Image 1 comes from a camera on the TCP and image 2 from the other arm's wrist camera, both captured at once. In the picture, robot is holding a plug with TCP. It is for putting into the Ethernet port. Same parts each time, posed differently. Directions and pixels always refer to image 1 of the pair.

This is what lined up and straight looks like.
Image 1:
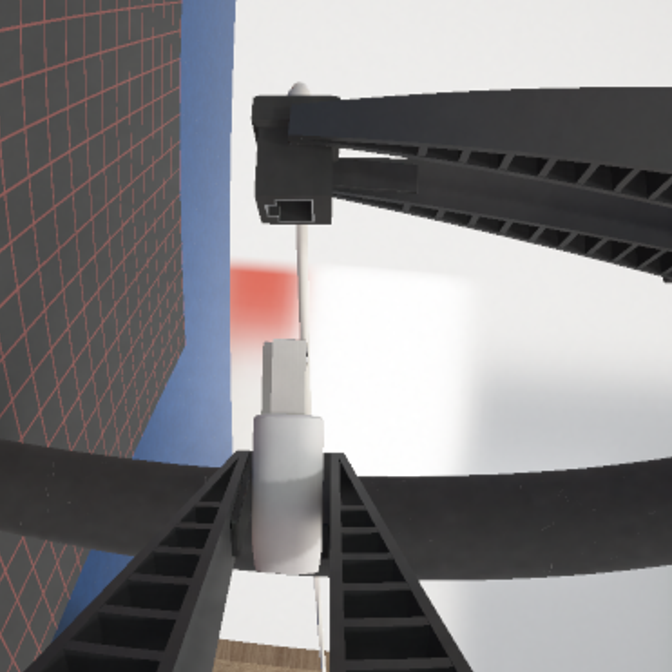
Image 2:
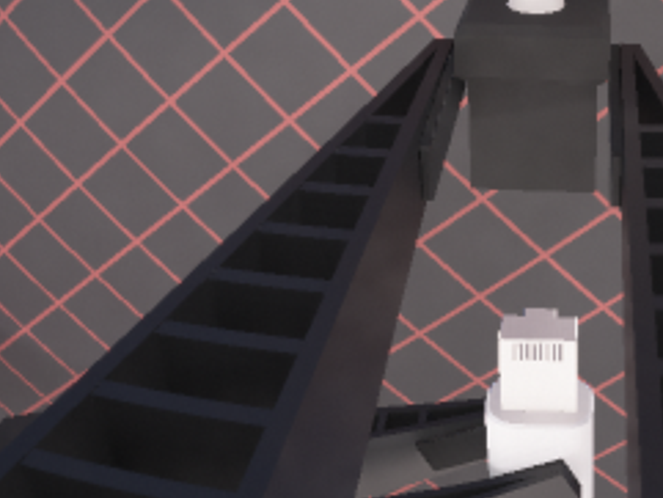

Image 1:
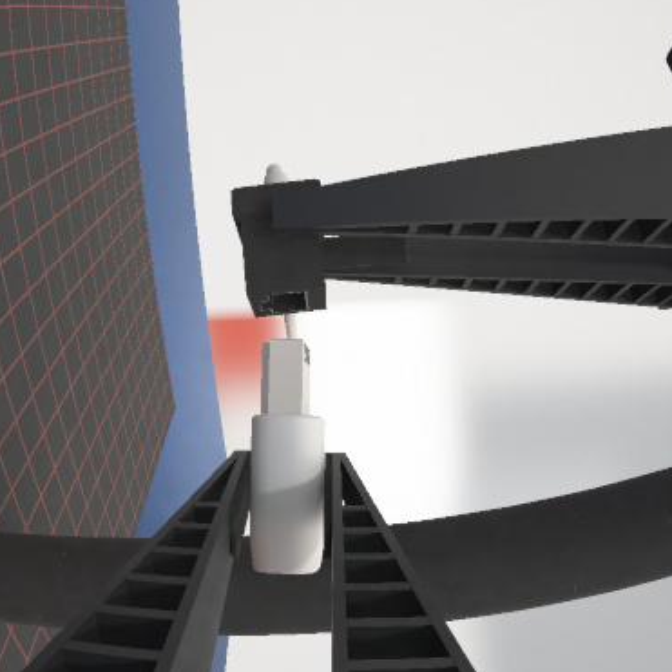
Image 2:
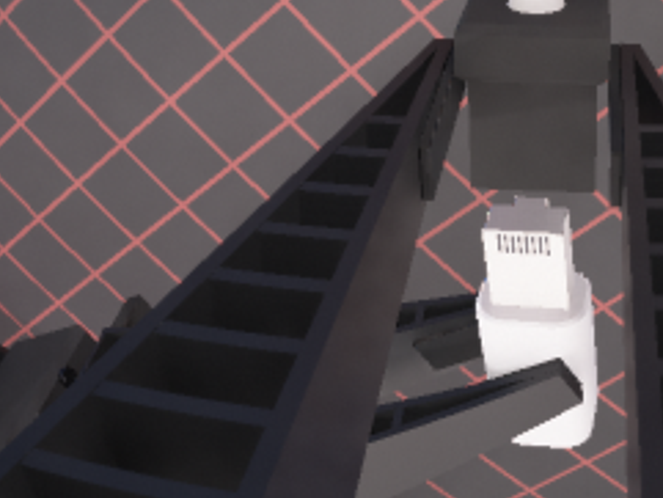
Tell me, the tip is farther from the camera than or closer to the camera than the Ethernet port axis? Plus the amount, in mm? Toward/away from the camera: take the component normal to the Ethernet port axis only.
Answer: 1.6 mm closer
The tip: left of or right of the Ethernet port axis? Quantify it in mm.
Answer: 0.4 mm left
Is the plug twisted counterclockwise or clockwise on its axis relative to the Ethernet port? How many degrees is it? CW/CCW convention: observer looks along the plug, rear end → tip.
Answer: 5.8° counterclockwise
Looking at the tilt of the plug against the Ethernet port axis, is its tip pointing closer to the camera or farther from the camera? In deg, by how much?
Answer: 3.5° closer
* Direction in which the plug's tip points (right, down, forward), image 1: [0.01, -0.97, 0.25]

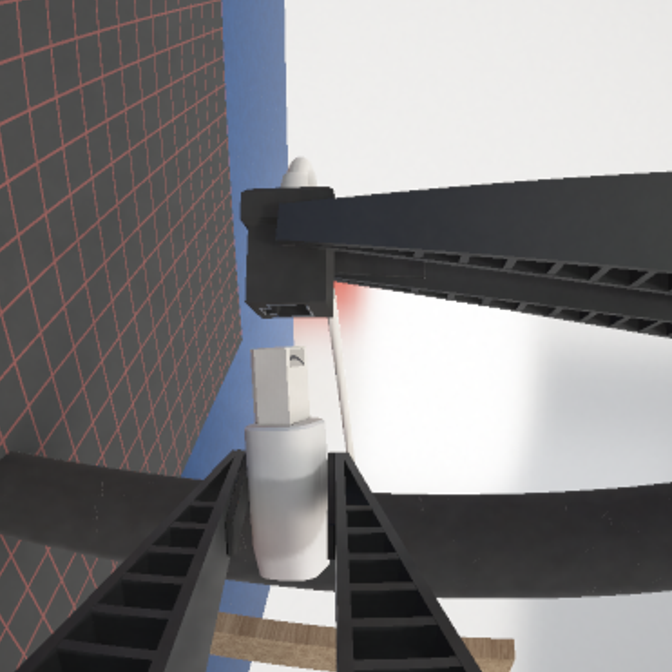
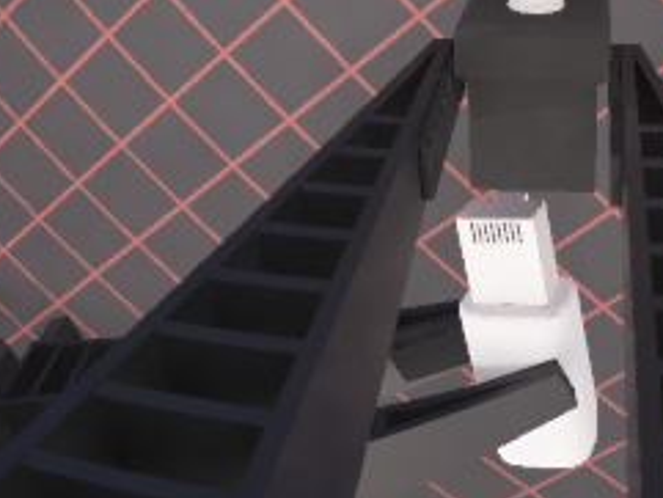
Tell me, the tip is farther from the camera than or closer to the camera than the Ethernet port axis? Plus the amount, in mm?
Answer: 5.1 mm closer
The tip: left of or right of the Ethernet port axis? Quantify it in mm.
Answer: 2.0 mm left
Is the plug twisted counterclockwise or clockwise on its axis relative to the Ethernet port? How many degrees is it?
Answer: 11.9° counterclockwise
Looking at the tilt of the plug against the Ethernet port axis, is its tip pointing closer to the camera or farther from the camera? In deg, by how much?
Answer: 7.9° closer
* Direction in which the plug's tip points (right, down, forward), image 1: [-0.06, -1.00, 0.07]

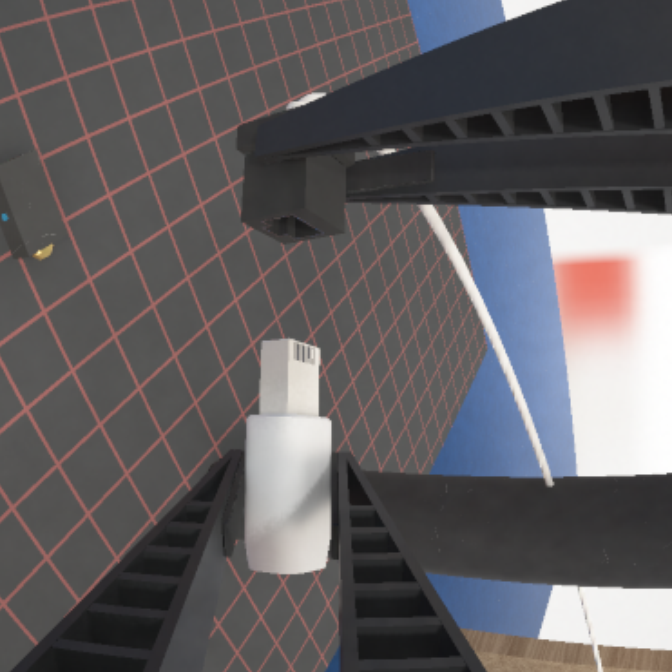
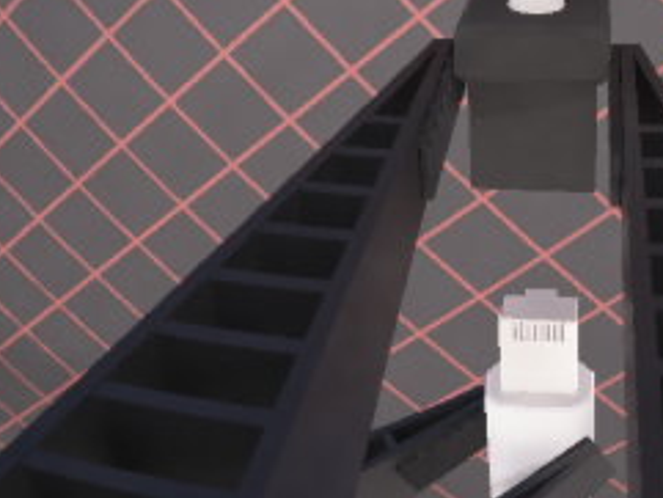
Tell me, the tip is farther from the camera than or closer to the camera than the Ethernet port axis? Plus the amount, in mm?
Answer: 0.1 mm farther
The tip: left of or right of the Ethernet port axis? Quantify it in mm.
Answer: 0.1 mm right
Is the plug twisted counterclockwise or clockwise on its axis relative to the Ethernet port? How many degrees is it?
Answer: 0.0°
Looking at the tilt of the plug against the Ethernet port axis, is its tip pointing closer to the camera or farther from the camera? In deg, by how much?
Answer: 0.2° farther
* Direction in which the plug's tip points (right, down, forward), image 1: [0.01, -0.97, 0.25]
